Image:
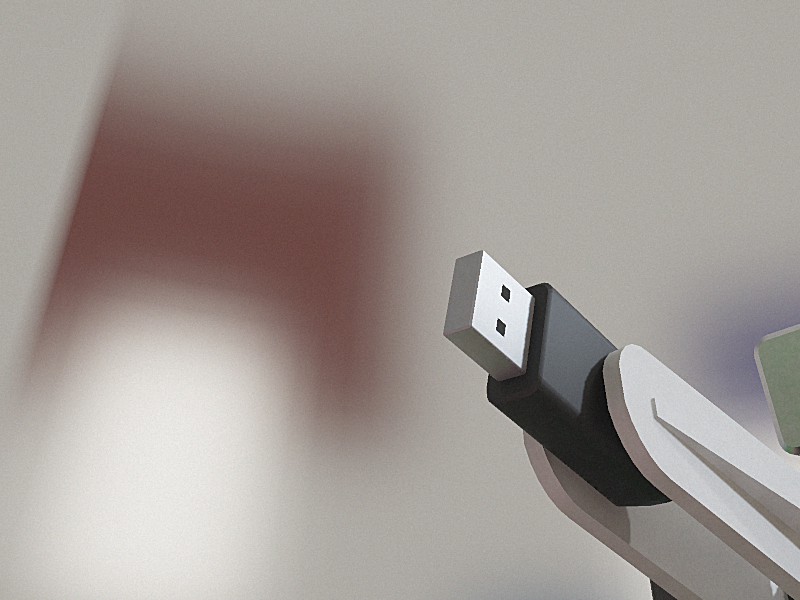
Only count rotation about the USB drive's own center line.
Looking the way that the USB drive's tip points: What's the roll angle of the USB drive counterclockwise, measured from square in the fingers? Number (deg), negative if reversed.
10.4

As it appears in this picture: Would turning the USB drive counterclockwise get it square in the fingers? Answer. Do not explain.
yes

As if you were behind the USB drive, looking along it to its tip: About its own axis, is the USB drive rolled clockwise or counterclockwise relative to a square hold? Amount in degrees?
10.4° counterclockwise
